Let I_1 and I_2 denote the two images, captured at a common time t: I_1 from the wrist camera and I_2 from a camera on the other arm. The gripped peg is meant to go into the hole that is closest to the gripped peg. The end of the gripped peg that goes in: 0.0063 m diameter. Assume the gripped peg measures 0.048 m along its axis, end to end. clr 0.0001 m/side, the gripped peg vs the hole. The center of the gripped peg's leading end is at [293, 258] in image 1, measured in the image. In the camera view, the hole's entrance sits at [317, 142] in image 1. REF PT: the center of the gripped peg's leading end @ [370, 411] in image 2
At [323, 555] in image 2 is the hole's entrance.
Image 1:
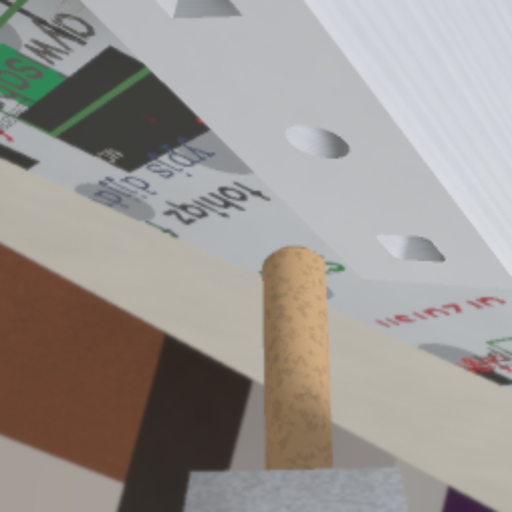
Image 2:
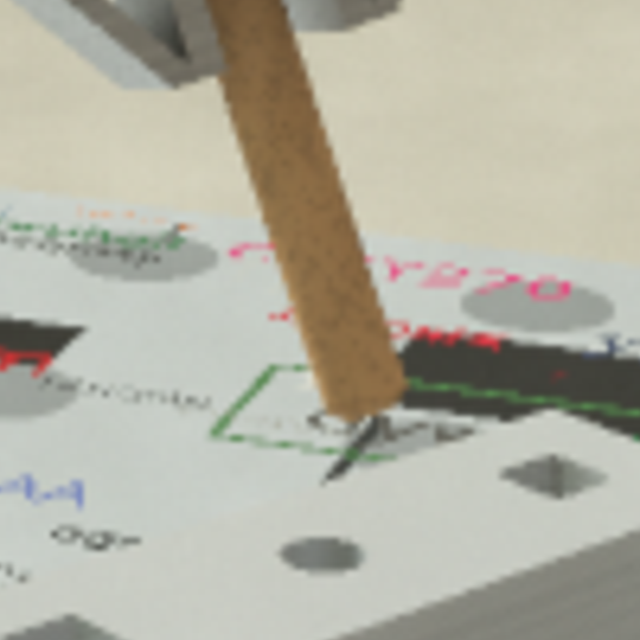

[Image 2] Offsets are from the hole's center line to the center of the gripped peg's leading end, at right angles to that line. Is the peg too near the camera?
No
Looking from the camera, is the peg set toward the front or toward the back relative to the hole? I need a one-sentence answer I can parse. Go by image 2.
It is set toward the back.
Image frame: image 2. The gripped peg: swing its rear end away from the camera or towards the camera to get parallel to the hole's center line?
Towards
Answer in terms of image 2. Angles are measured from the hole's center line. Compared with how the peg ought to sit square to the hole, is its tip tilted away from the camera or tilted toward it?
Toward it
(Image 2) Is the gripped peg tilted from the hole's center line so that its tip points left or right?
Right
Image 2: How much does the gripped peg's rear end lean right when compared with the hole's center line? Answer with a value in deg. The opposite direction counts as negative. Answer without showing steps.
-19.4
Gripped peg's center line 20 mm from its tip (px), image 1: [298, 436]
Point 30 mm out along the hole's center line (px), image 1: [241, 431]
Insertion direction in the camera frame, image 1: [0.24, -0.96, 0.12]
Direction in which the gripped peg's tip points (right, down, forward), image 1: [-0.04, -0.92, 0.38]
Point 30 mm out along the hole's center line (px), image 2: [335, 166]
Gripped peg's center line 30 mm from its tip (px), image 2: [244, 20]
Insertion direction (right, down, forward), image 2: [-0.02, 0.95, 0.31]
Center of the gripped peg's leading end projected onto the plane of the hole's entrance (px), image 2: [365, 549]
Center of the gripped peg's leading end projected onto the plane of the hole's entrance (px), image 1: [320, 157]
